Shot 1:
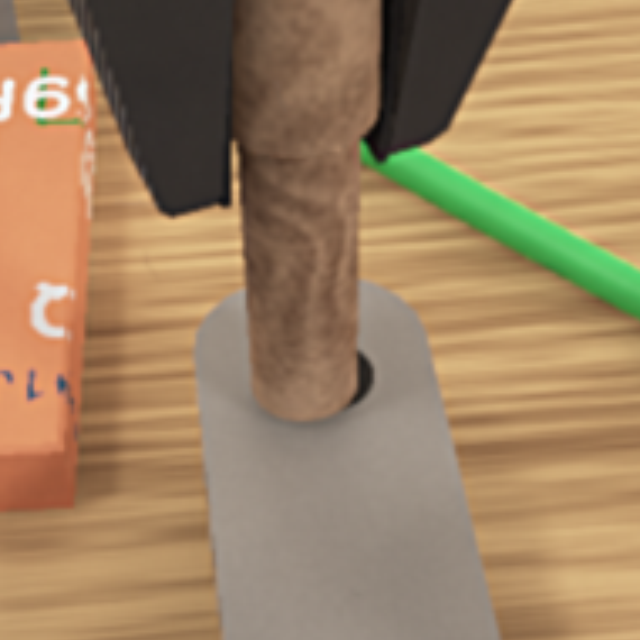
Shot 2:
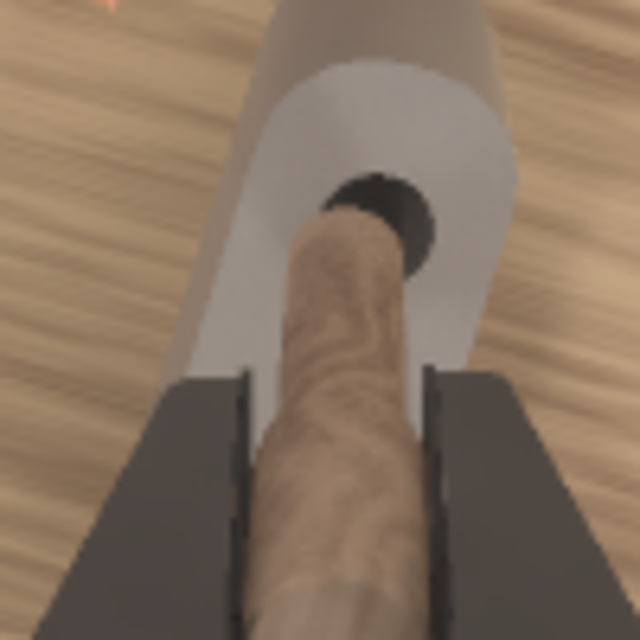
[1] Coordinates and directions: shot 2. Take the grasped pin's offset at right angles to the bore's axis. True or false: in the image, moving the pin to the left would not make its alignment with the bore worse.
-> False
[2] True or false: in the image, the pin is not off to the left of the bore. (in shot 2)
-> False
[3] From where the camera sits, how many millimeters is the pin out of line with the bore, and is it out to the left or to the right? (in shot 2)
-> 2.5 mm, to the left
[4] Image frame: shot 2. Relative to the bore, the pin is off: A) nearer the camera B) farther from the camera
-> B
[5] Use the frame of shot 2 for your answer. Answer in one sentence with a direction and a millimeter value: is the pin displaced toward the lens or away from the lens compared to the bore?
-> It is displaced 1.8 mm away from the lens.
